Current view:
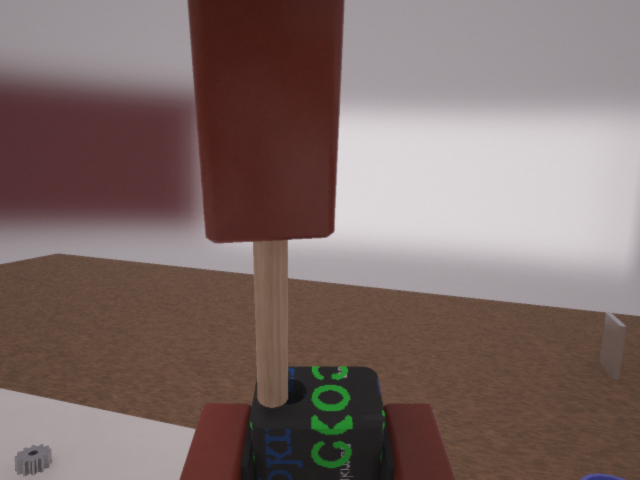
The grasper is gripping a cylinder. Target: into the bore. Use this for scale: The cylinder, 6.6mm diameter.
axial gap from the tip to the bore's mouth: 2.3 mm
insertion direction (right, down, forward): [0.00, 0.91, 0.42]
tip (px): [273, 400]
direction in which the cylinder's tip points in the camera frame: [-0.02, 0.93, 0.38]
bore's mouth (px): [288, 391]
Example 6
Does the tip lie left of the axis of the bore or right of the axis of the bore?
left
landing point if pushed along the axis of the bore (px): [273, 408]
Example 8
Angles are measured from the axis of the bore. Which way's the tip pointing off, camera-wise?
Toward the camera.
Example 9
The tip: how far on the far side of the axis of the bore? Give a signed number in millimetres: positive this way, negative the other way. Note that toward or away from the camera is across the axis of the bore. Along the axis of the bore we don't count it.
-5.0
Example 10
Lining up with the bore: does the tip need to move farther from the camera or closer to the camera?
farther
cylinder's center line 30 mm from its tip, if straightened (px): [267, 279]
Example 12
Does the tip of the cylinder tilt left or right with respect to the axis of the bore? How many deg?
left, 1°
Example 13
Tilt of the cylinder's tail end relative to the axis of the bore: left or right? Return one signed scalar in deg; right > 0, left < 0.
+1
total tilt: 3°
